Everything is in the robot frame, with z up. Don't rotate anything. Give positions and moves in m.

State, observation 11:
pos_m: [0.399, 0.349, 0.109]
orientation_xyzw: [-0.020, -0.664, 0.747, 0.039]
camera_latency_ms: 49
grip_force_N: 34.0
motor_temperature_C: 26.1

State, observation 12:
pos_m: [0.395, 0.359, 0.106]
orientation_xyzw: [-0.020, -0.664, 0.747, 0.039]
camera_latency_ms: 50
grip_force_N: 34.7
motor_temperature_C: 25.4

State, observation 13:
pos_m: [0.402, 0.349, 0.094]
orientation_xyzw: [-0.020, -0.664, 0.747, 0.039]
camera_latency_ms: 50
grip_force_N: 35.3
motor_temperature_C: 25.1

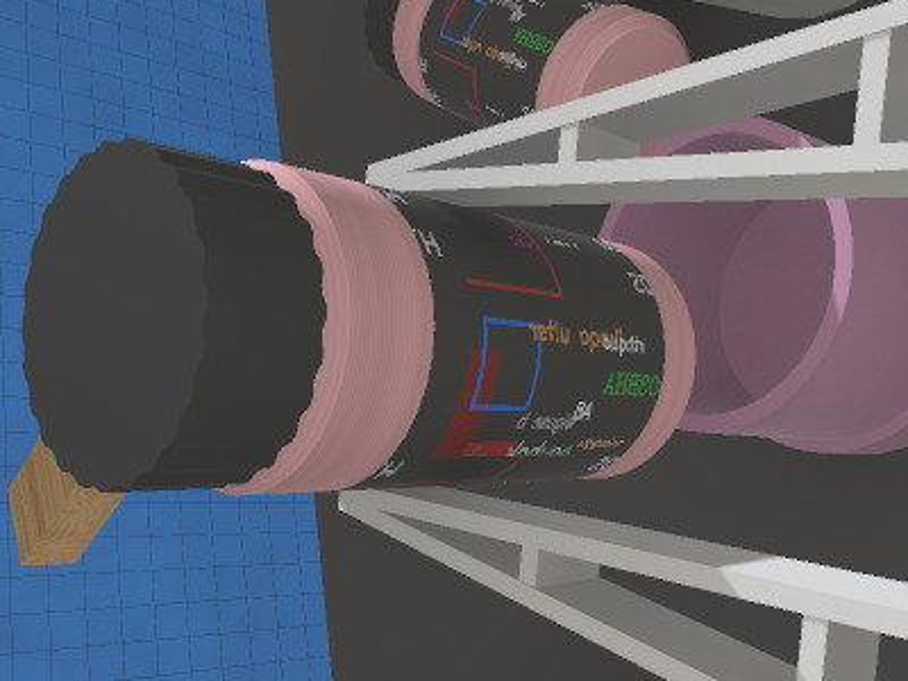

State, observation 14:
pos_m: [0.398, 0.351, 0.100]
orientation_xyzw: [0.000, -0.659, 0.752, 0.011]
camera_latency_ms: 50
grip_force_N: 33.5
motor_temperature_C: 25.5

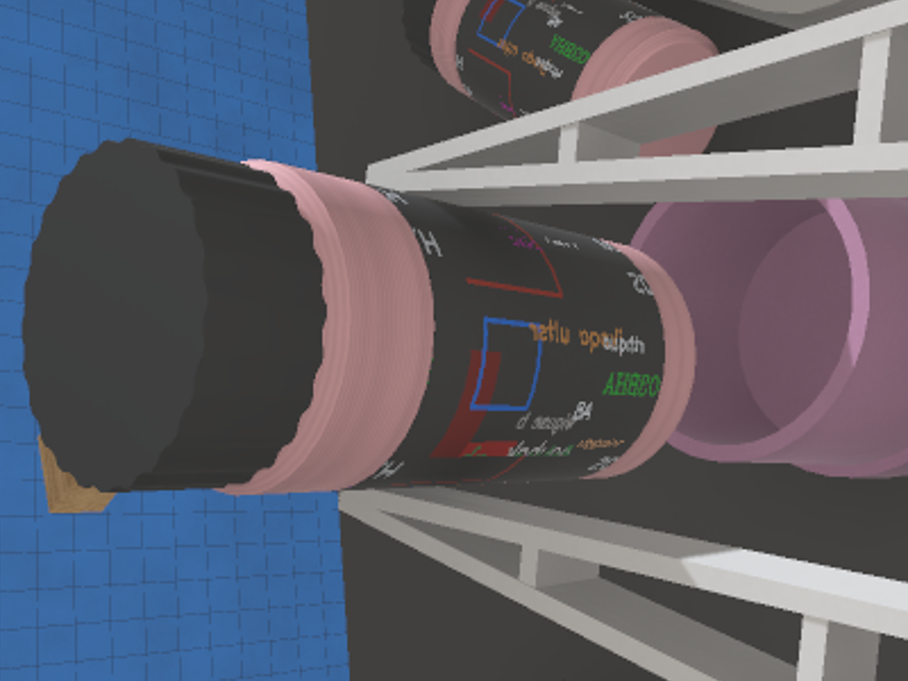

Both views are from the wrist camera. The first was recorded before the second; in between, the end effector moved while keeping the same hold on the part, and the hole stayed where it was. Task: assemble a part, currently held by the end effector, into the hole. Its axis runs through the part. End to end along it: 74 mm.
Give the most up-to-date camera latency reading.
50 ms

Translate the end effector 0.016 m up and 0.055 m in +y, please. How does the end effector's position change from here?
[0.000, 0.055, 0.016]
